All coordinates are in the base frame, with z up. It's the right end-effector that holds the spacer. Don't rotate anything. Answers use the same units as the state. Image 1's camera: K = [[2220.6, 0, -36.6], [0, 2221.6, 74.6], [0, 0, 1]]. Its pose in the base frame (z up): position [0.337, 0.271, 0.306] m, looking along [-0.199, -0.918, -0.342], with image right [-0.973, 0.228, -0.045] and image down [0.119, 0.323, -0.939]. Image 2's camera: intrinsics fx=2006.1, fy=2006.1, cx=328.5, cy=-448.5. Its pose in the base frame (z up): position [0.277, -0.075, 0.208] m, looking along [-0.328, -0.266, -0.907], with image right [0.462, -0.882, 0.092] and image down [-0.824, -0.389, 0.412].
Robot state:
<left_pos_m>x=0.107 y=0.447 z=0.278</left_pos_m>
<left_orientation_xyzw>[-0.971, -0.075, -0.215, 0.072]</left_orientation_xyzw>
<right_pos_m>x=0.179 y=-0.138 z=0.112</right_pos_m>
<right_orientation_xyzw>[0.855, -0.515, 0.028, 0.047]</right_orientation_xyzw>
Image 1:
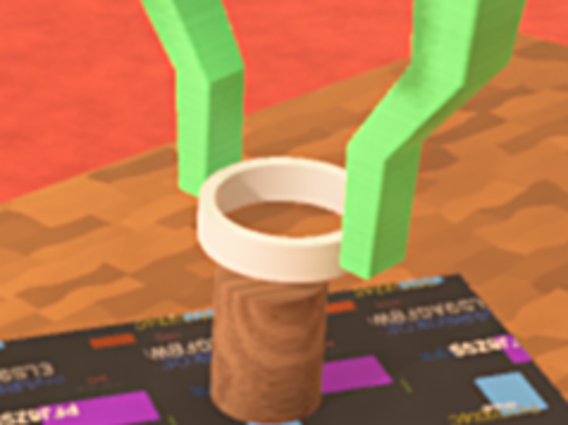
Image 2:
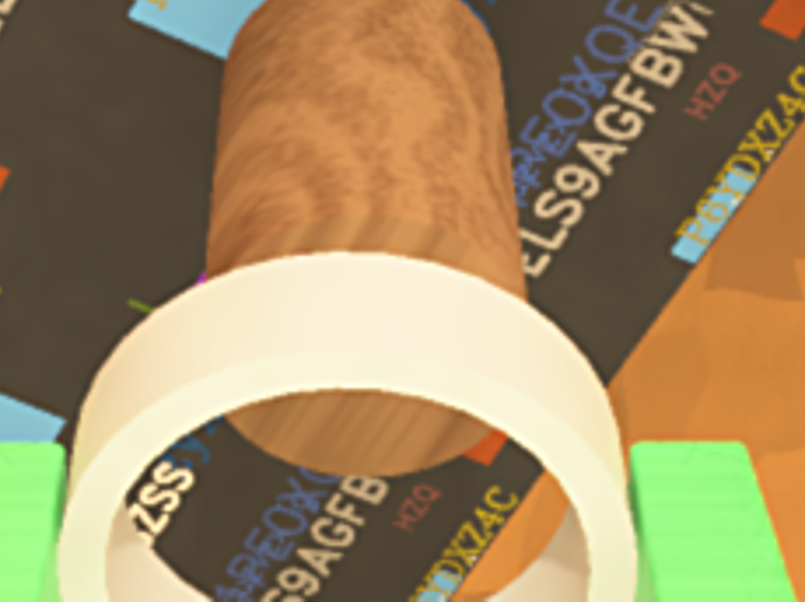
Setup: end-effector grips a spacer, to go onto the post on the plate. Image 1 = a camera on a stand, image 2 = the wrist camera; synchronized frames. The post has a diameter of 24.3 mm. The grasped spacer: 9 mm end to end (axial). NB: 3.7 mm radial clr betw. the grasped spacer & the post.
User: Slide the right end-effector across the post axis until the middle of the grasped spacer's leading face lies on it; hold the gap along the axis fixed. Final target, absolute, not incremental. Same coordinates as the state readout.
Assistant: x=0.182 y=-0.138 z=0.112

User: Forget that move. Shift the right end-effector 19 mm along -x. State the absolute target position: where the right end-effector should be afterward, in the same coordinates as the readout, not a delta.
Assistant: x=0.160 y=-0.138 z=0.112

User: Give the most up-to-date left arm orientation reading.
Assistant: [-0.971, -0.075, -0.215, 0.072]
